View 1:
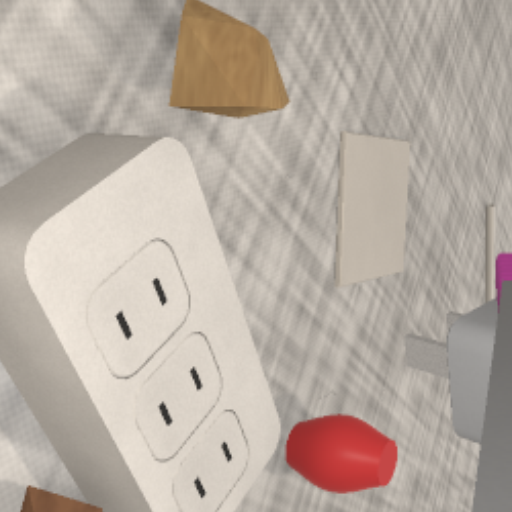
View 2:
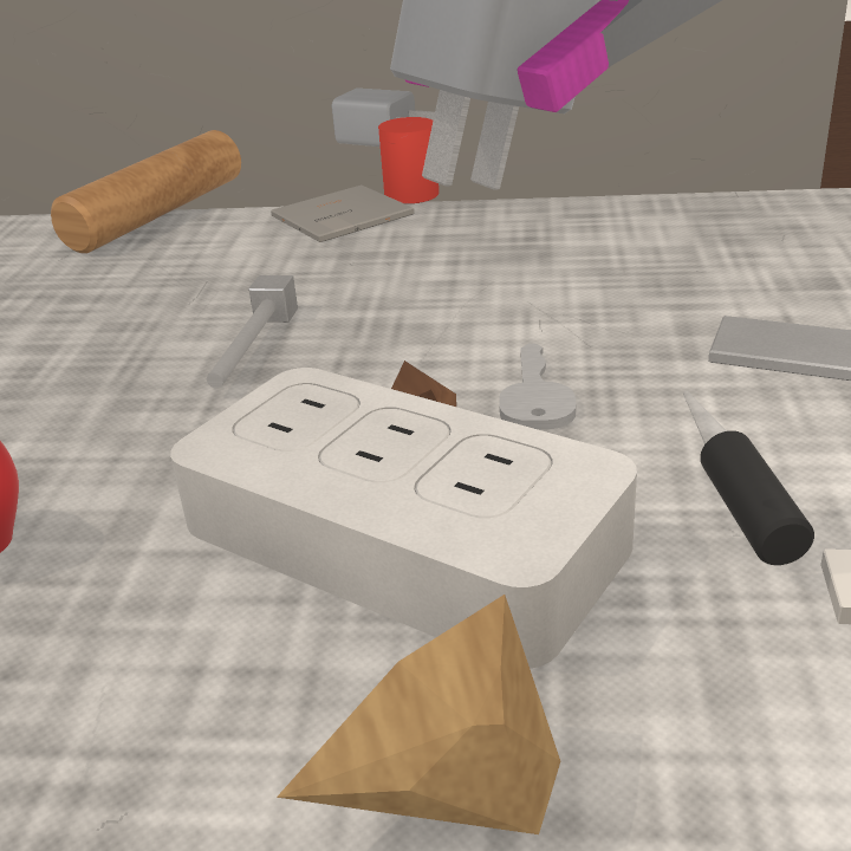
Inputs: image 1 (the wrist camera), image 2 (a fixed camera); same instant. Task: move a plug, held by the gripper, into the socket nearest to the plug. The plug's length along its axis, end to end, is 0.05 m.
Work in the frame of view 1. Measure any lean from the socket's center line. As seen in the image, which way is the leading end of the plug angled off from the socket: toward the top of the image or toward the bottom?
top
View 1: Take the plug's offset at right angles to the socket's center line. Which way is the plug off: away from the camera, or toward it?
away
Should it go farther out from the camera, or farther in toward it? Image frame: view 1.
Farther in toward the camera, 3 mm.
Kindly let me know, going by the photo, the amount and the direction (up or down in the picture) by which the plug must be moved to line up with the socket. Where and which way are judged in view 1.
Down, 3 mm
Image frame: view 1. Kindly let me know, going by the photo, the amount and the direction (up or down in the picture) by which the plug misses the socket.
Up, 3 mm
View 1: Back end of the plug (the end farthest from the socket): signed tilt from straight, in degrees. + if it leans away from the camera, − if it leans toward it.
-18°
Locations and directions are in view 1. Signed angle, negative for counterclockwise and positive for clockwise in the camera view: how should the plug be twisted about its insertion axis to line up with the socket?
-15°
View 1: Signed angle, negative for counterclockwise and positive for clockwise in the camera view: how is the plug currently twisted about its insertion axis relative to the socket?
15°
